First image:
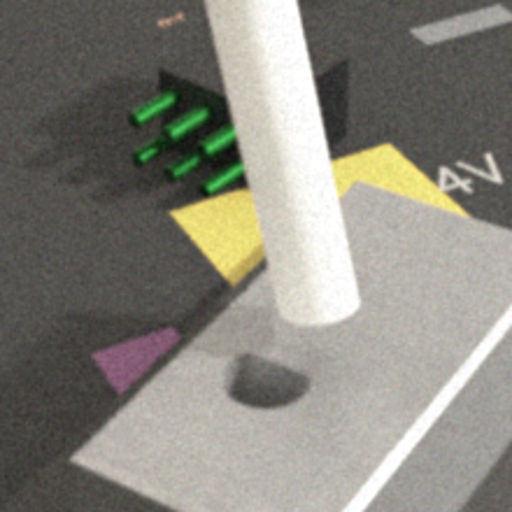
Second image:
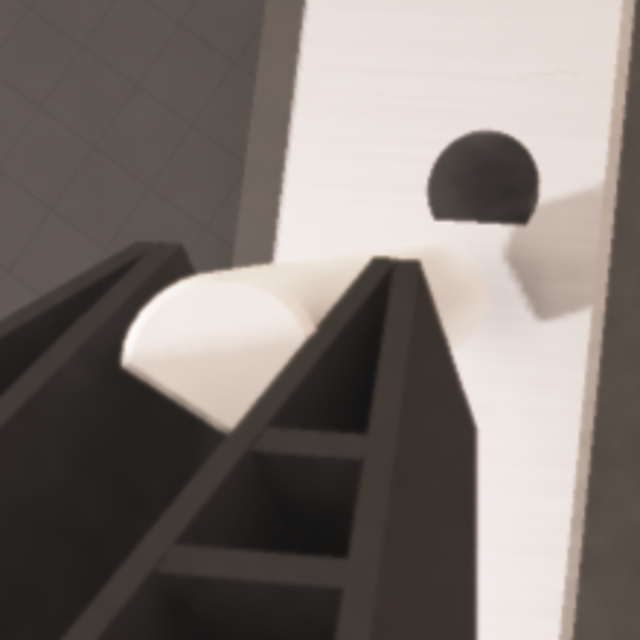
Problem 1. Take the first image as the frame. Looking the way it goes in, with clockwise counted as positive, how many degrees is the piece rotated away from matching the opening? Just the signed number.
+31

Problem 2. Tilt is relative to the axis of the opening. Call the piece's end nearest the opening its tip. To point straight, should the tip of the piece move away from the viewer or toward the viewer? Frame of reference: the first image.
away

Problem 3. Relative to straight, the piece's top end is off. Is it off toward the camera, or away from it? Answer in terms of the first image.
away

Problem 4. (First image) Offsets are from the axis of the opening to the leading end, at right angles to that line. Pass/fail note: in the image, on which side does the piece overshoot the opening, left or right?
Right

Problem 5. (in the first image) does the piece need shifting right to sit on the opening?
no

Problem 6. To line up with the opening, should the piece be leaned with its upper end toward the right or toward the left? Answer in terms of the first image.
Its upper end should be leaned toward the right.

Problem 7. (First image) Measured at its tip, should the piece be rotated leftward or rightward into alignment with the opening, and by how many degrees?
Leftward, 12°

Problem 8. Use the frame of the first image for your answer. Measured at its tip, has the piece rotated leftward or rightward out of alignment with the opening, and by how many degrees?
Rightward, 12°

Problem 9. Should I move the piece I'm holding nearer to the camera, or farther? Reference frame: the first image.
I should move it nearer.
